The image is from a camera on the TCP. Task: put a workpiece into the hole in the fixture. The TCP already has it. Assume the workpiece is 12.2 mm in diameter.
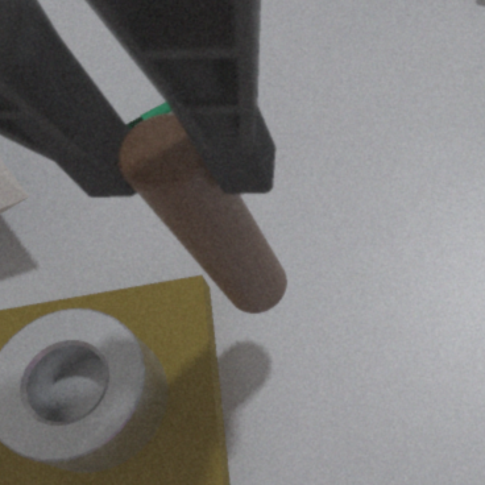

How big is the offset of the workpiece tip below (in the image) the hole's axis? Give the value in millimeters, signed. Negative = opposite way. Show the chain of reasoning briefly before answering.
Tip at (257, 285), hole at (65, 381)
Gap along the axis ≈ 1.8 mm
Pushed straight in, it lands at (258, 288)
Its miss has a component of 98.9 px up in the image
Scale that way ≈ 4.98 px/mm
Offset = 98.9 / 4.98 = 19.9 mm
=> -19.9
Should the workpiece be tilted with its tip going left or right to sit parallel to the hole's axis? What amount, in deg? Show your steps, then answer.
Tip at (257, 285)
50 mm back along its center line: (184, 182)
If it were straight, that would be at (213, 184)
The difference has a component of 29.8 px left
At about 6.81 px/mm, that's 29.8 / 6.81 = 4.4 mm
Its rear end leans asin(4.4 / 50) = 5° that way, so its tip points right
=> Left, 5°
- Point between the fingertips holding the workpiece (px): (183, 170)
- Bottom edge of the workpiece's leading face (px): (254, 311)
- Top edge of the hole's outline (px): (72, 344)
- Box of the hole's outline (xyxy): [25, 344, 104, 420]
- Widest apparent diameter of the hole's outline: 85 px
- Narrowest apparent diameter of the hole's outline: 71 px
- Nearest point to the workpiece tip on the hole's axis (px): (61, 380)
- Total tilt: 5°
